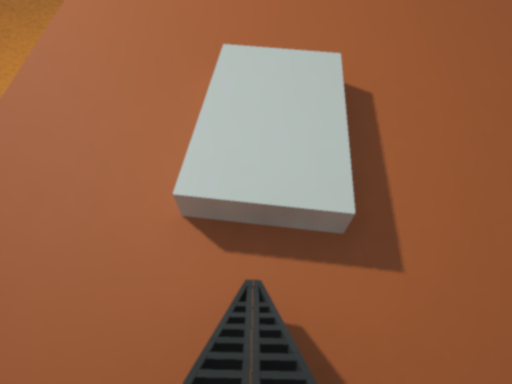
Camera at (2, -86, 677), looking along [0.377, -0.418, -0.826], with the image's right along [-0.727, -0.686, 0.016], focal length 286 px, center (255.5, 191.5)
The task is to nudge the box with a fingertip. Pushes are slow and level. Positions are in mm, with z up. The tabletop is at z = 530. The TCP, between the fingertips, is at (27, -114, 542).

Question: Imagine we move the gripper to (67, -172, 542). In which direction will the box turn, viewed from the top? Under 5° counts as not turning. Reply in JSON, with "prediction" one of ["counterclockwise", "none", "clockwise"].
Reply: {"prediction": "none"}

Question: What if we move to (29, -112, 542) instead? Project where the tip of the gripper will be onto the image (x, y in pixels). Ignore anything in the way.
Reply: (247, 288)

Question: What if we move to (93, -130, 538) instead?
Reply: (189, 192)
